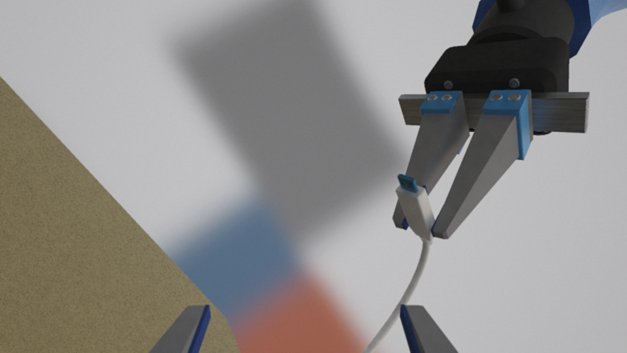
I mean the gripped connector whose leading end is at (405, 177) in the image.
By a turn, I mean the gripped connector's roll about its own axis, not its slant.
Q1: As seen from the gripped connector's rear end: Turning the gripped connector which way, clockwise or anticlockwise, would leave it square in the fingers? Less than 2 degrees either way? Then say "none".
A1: Clockwise
